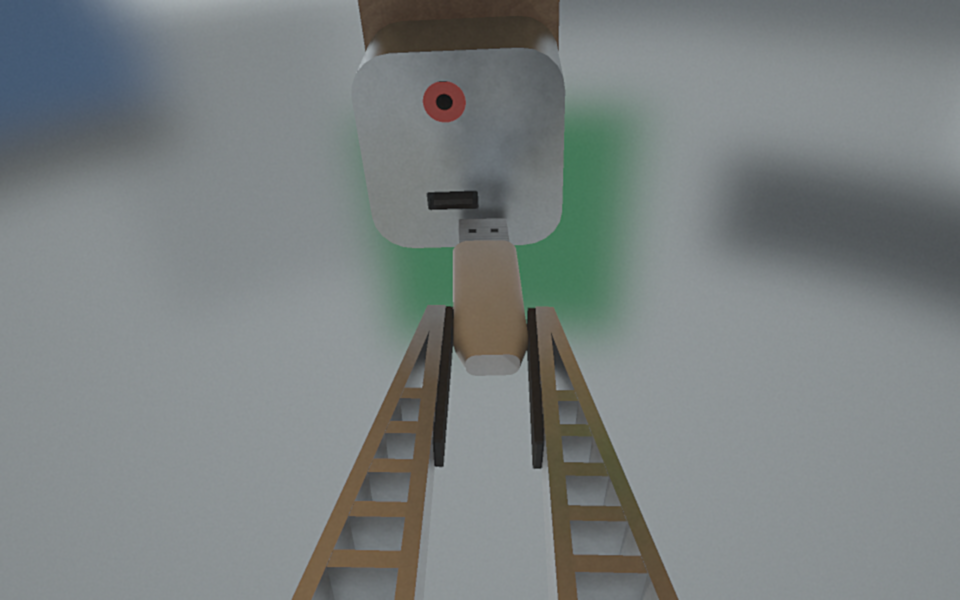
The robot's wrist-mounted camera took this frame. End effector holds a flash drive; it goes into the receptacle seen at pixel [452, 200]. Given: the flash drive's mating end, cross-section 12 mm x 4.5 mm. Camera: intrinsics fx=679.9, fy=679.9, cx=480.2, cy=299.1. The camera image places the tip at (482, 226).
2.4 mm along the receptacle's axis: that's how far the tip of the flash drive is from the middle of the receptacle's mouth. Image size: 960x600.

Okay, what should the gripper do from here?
Tilt the flash drive's rear end 3° left, pivoting on its tip. Roll it 3° counterclockwise, as seen from its rear end. Shift the flash drive 7.8 mm left and 5.3 mm toward the camera. Then push it straight in.
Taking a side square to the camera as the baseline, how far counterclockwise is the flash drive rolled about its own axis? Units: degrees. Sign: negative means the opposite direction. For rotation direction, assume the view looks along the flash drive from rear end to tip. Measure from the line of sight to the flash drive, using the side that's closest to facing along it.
-4
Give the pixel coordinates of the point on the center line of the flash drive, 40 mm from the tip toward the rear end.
(490, 331)
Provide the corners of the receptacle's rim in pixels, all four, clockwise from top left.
(426, 192), (477, 190), (478, 208), (428, 210)
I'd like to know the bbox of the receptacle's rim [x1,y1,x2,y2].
[426, 190, 478, 210]
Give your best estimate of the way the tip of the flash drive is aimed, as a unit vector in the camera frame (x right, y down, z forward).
[-0.04, -0.62, 0.78]
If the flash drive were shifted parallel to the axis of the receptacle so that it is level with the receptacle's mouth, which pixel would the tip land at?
(482, 221)
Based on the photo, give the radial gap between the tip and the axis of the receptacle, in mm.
9.4 mm
